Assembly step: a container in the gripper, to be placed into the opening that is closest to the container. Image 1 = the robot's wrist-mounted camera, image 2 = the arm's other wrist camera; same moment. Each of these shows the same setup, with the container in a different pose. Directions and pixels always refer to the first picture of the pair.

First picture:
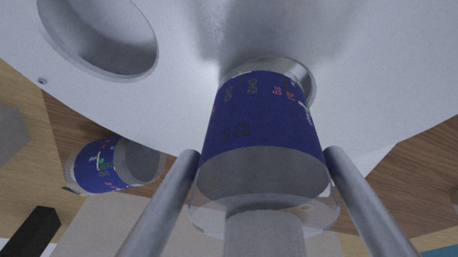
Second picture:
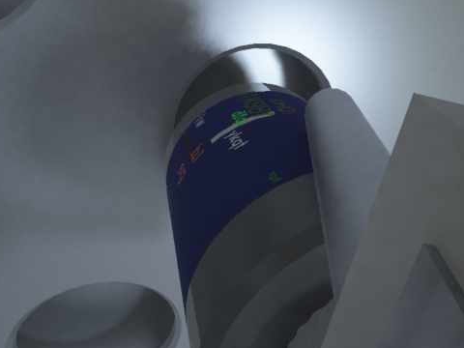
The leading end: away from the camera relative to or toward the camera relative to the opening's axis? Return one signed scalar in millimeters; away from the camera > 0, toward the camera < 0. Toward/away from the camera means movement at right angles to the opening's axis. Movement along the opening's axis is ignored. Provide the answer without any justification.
-4.4

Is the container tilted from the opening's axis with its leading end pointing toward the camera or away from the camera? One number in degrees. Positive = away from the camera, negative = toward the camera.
0

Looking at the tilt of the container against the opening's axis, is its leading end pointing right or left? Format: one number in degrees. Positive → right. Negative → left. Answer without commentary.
0

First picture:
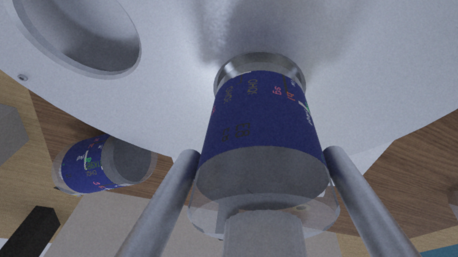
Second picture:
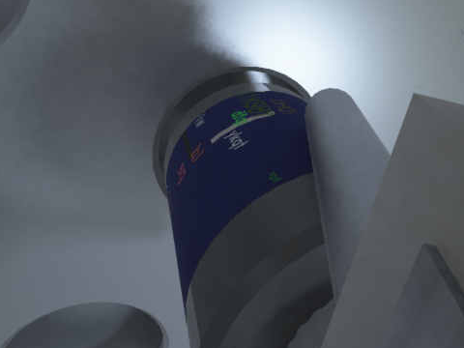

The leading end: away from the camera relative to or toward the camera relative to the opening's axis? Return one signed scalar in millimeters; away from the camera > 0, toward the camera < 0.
0.0

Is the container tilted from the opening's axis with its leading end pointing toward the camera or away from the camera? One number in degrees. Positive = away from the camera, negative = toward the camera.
0

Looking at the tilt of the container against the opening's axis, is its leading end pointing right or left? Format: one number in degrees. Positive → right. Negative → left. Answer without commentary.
0

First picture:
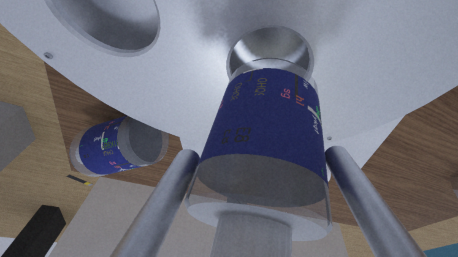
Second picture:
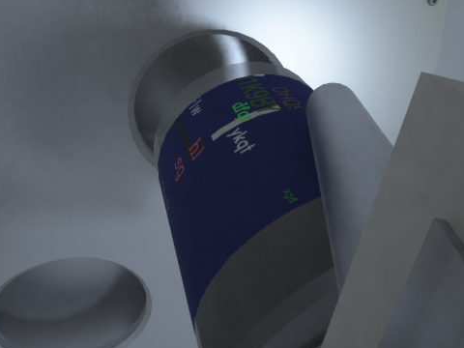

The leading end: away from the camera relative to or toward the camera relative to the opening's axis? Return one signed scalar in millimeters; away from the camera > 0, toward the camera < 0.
3.8

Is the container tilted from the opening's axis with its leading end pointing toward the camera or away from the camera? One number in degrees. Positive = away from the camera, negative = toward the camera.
-5

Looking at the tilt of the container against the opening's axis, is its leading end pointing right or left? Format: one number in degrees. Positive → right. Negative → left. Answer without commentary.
9

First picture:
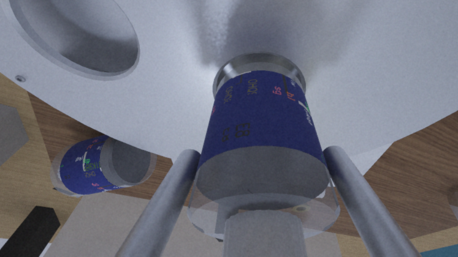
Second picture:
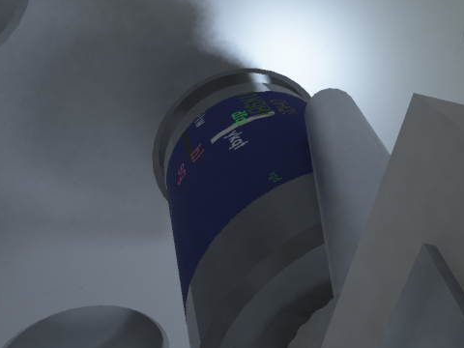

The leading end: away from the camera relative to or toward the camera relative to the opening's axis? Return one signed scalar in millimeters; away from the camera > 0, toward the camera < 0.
0.0

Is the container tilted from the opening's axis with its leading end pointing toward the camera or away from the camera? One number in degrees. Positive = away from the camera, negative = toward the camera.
0

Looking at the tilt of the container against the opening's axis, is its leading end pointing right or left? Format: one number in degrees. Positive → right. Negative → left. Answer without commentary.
0

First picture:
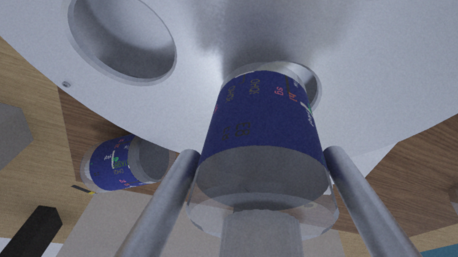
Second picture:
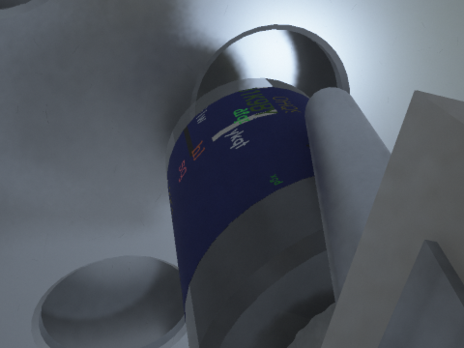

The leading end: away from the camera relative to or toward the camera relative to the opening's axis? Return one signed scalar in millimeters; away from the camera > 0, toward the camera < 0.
-11.7

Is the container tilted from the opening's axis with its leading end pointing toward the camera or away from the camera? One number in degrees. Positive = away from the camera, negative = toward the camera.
0

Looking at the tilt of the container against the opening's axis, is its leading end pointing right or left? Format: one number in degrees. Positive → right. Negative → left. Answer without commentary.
2
